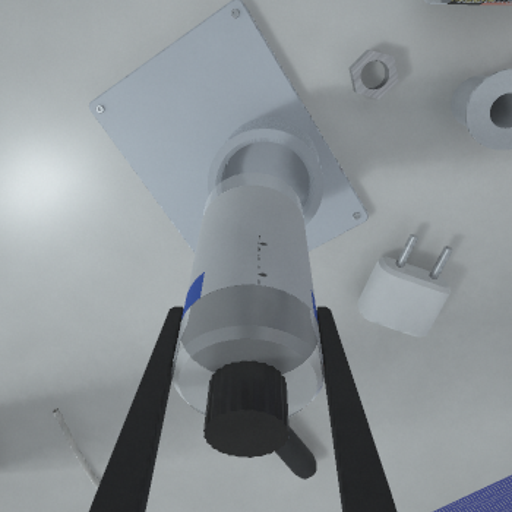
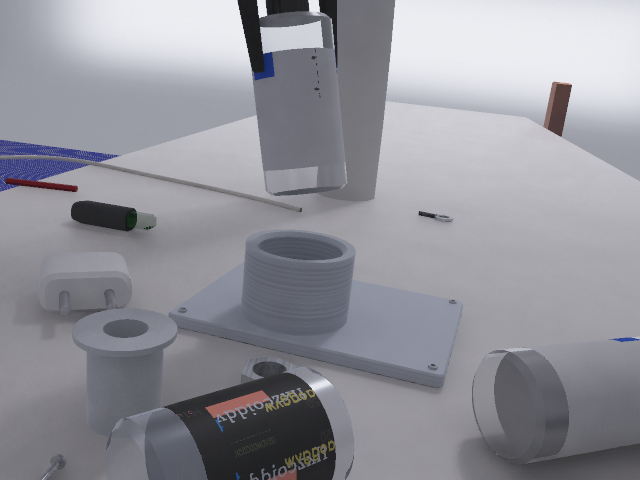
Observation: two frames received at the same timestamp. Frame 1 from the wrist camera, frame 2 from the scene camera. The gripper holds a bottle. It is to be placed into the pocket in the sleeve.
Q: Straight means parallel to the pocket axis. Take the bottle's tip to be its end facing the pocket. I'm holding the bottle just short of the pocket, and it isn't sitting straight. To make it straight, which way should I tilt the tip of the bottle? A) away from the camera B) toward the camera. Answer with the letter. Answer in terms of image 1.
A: A

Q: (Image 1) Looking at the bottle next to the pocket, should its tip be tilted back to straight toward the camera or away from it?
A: Its tip should be tilted back away from the camera.

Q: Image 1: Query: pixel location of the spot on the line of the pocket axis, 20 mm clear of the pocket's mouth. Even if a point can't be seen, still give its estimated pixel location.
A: [261, 202]

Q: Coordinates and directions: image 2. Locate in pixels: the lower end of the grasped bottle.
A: [306, 190]

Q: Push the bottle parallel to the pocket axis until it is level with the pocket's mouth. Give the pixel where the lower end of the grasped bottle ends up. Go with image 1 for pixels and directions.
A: [258, 192]

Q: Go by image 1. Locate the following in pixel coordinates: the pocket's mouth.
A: [265, 186]

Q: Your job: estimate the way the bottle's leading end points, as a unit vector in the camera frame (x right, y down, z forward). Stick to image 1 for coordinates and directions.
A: [0.00, -0.54, 0.84]

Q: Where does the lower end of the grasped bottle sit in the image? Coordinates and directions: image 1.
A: [253, 212]

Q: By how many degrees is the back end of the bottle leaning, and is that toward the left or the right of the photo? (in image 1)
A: 6.8°, toward the right.

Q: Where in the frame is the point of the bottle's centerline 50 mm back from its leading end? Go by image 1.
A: [250, 309]

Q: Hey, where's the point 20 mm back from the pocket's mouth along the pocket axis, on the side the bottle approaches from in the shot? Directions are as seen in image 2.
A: [305, 202]

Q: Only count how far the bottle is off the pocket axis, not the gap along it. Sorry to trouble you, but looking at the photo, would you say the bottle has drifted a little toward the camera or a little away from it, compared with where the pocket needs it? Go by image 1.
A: away

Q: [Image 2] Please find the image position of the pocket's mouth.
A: [301, 244]

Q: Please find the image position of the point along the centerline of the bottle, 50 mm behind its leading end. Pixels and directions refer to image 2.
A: [295, 77]

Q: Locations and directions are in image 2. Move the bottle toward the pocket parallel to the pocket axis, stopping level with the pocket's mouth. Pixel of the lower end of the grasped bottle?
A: [301, 242]

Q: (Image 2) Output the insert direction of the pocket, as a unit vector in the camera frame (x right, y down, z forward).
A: [-0.10, 0.95, 0.28]

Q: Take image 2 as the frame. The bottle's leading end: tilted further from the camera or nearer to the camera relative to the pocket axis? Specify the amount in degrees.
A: nearer, 7.6 degrees

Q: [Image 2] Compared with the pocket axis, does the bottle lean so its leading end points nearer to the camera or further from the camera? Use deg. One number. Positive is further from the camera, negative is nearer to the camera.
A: -7.6
